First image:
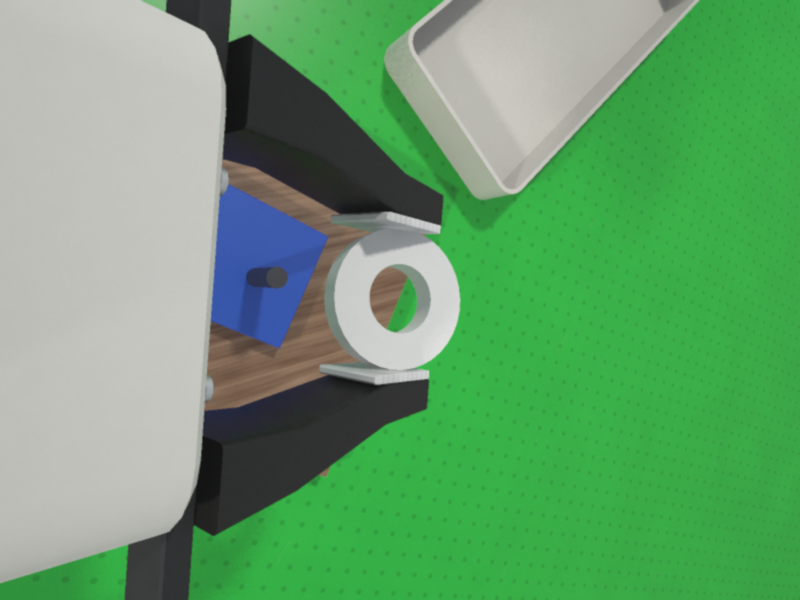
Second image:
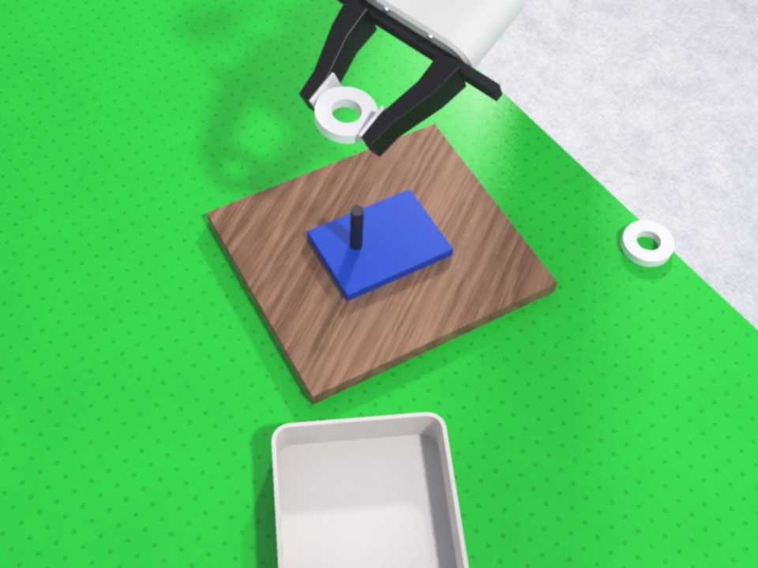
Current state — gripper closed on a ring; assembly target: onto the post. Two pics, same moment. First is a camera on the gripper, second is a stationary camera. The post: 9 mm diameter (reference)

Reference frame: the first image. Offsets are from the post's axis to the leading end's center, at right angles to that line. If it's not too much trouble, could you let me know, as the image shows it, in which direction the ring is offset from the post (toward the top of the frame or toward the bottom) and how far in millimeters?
Toward the bottom of the frame, 5.7 mm

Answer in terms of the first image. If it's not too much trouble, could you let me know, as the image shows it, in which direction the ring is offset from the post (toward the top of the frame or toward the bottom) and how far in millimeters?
Toward the bottom of the frame, 5.7 mm

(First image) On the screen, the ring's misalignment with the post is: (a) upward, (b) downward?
(b) downward

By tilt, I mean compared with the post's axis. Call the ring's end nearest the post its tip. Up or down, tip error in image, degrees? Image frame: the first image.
Down 5°

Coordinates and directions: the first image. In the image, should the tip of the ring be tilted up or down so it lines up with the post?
up

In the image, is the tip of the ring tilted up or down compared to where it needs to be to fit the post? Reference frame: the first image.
down

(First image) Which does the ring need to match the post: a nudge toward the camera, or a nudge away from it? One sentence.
It needs a nudge toward the camera.

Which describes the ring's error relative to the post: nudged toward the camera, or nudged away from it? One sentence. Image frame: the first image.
It's nudged away from the camera.

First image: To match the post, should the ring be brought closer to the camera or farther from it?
Closer
